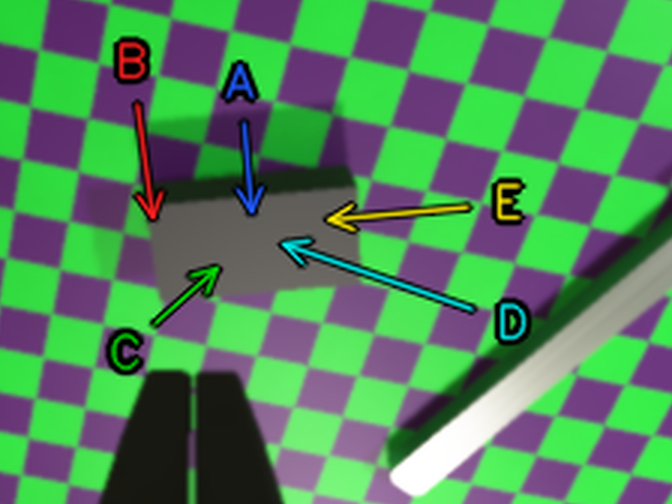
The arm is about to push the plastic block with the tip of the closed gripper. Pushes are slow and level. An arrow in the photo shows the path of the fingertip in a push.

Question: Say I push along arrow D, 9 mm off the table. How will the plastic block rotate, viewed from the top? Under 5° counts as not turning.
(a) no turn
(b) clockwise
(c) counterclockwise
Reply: a

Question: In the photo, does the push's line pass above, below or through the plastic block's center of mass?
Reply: Through it

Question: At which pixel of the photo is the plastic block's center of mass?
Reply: [253, 233]

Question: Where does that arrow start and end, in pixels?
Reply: From [472, 309] to [283, 244]
